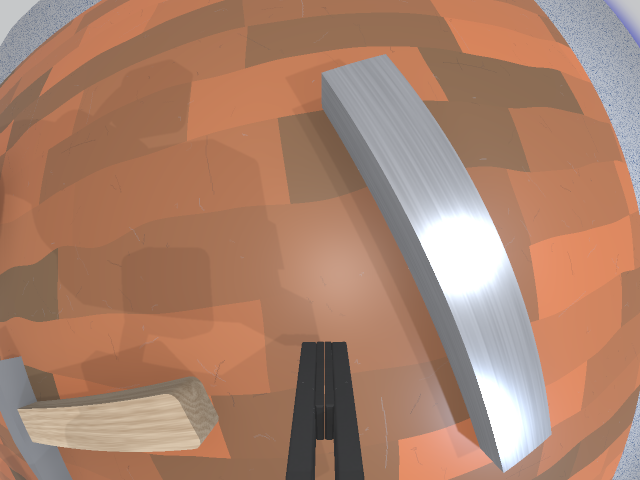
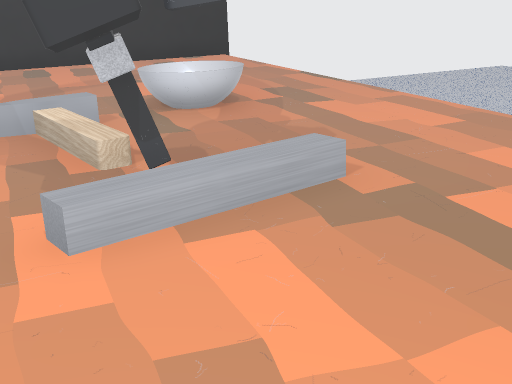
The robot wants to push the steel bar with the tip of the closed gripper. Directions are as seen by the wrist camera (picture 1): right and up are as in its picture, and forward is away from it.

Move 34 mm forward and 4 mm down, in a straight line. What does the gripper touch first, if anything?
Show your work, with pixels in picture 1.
Path of the gripper's tip: (324, 358) to (324, 338)
Height above the table: 15 mm to -19 mm
After 13 mm, a finger hits the table at (319, 363).
Answer: The table

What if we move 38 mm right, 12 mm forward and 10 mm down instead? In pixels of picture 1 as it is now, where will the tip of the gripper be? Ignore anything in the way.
(409, 363)

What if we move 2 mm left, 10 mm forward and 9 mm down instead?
(318, 368)
